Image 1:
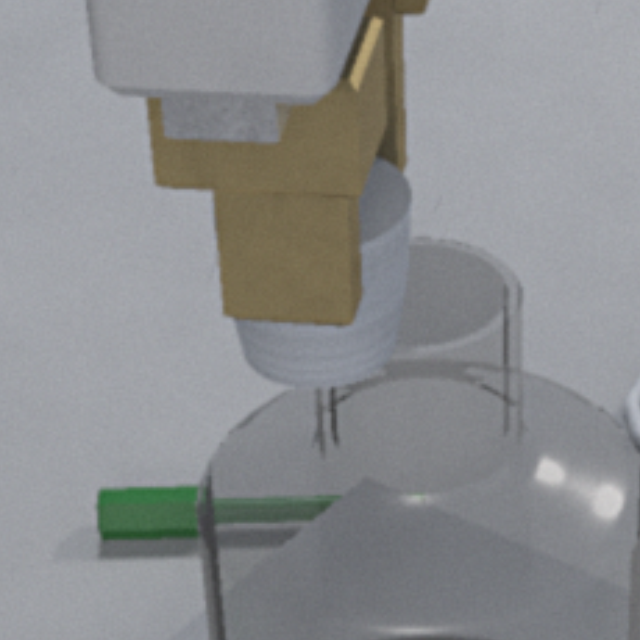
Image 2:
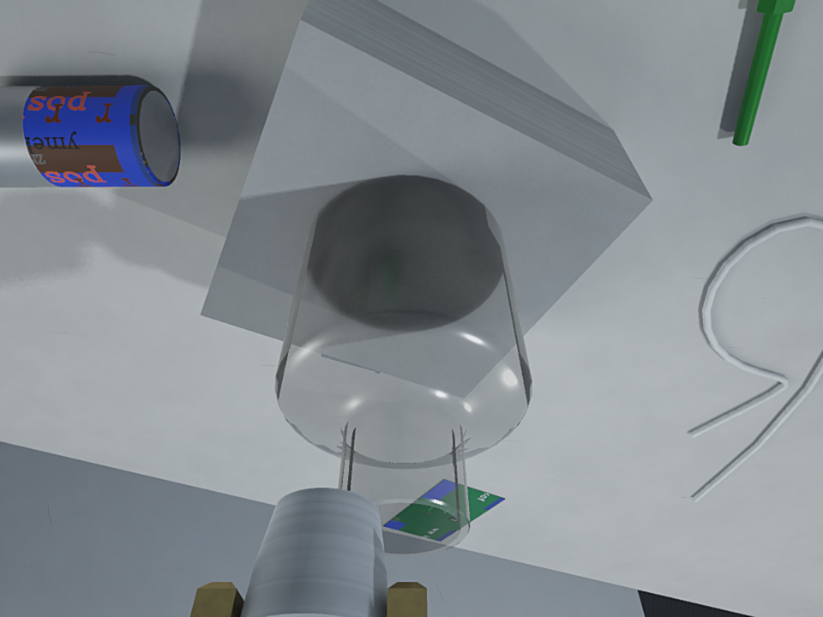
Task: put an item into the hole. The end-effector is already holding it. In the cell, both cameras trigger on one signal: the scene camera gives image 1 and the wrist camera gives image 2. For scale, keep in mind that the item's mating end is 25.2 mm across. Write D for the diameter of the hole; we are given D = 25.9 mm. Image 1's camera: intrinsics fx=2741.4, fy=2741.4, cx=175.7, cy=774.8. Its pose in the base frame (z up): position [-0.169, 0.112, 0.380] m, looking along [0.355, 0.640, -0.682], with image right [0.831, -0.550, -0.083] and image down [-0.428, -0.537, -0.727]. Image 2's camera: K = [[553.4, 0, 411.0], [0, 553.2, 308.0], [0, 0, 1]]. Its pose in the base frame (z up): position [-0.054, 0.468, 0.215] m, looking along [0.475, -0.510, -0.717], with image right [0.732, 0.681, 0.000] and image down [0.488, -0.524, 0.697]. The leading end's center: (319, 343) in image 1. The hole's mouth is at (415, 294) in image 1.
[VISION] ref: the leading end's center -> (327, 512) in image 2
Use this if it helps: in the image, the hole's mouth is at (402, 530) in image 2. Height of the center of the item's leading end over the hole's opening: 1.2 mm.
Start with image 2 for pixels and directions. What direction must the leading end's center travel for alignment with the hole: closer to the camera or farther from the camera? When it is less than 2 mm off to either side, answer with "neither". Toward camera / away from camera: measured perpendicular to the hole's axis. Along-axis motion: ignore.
Farther
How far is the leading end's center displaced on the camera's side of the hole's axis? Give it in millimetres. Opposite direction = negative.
9.5
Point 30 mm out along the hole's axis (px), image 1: (410, 105)
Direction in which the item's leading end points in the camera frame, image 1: [0.08, 0.73, 0.68]
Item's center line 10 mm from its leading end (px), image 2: (322, 562)
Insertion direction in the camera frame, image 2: [0.00, -0.70, 0.72]
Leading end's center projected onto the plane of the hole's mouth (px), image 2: (328, 507)
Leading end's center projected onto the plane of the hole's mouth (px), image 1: (319, 350)
